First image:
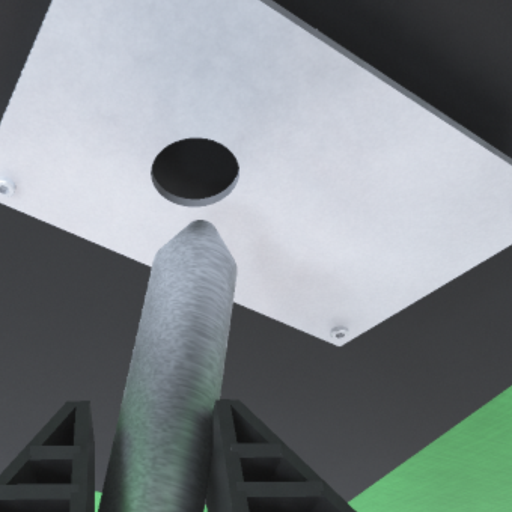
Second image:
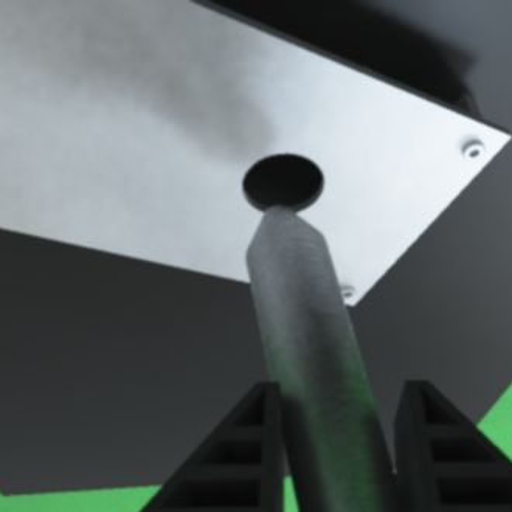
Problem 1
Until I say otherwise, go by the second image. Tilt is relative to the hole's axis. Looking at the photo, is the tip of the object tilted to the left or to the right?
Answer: To the left.
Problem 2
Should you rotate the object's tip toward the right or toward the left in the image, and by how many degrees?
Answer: Toward the right, 6°
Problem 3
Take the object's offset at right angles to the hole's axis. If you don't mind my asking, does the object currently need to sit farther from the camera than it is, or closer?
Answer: farther
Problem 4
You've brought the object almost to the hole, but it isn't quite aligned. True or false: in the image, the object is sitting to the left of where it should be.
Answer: True
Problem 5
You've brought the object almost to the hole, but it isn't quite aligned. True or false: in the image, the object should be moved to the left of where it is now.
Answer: False
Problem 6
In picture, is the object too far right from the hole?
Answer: No
